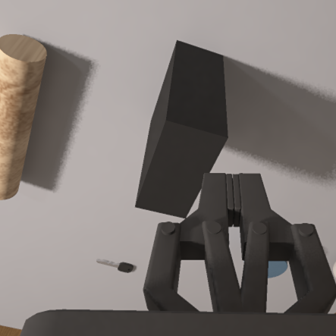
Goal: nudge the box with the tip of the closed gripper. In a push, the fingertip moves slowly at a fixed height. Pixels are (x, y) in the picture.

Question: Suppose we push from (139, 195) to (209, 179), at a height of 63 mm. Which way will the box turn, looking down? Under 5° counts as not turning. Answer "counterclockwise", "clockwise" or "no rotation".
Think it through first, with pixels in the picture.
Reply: In the picture, it goes mostly right.
The center of mass is at (181, 127). Projected to the push's height, it's at (179, 142).
The push's line passes below the center of mass.
Pushing right, below the center of mass, turns it counterclockwise.
Answer: counterclockwise
